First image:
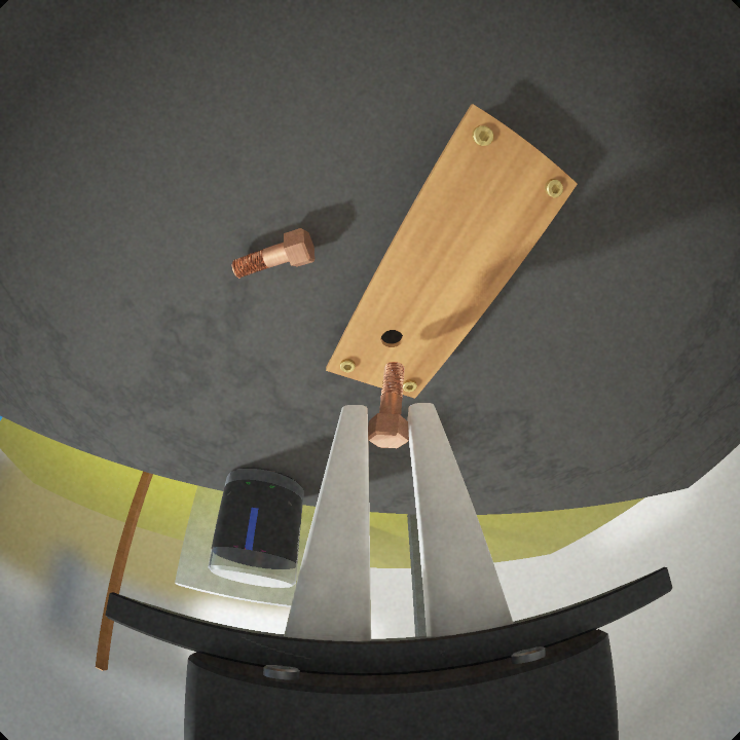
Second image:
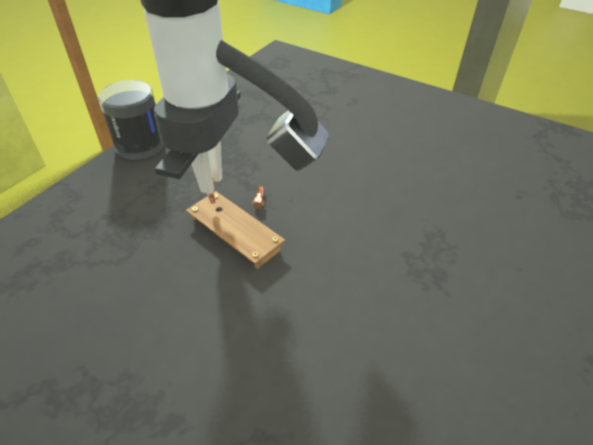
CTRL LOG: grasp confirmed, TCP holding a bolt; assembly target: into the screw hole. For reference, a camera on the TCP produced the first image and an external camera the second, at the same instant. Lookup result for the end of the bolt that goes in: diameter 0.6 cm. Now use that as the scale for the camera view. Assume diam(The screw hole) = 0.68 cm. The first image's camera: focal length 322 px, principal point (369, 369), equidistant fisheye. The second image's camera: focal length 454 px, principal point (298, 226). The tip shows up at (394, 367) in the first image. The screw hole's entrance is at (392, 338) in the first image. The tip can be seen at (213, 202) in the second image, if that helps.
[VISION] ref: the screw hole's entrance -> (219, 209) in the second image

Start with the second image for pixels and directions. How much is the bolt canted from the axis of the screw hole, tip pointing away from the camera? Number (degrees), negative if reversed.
-12
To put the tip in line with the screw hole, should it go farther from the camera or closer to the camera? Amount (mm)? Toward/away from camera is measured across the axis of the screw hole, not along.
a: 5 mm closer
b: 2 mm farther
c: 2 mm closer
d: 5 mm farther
c
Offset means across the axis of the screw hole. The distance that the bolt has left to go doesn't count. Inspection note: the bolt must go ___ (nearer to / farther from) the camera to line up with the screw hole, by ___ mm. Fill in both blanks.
Nearer to, 2 mm
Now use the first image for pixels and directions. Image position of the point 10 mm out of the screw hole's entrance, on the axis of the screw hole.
(394, 361)
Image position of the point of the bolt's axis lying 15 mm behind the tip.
(390, 412)
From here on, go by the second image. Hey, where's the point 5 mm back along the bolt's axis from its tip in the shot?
(211, 197)
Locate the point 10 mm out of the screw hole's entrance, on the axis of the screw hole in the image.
(217, 201)
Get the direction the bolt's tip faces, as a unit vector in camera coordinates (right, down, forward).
[0.12, 0.81, 0.57]
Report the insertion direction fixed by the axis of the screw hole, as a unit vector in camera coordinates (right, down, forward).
[-0.02, 0.69, 0.72]
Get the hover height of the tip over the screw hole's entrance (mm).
8
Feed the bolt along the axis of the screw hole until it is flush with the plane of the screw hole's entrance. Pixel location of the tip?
(214, 208)
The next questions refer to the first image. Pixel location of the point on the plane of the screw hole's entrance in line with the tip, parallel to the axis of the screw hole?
(392, 350)
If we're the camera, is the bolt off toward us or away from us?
away from us
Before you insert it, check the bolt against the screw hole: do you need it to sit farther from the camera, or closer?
Closer
